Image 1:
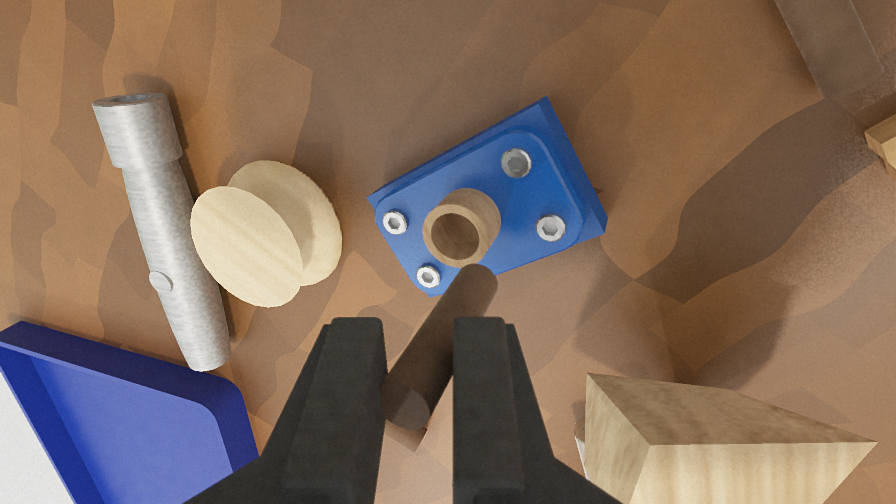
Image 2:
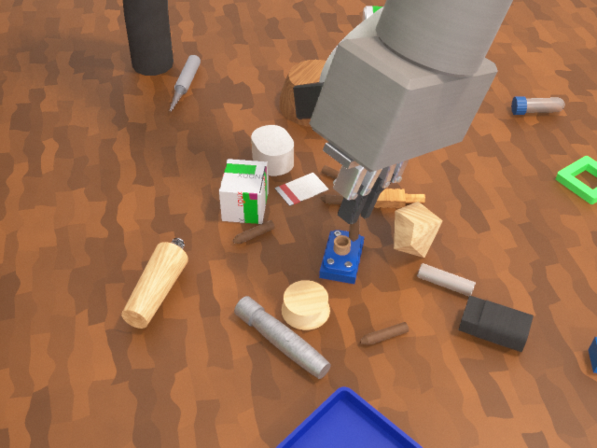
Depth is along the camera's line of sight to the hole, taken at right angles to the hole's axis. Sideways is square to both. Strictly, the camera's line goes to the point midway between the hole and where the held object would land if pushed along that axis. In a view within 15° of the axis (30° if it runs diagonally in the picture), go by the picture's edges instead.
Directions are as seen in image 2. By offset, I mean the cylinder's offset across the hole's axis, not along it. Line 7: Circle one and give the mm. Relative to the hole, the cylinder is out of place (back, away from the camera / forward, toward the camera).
Back, away from the camera, 1.3 mm

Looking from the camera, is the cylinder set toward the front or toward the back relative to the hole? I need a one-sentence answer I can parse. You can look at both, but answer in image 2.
It is set toward the back.

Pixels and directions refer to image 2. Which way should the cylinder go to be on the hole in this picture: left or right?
left
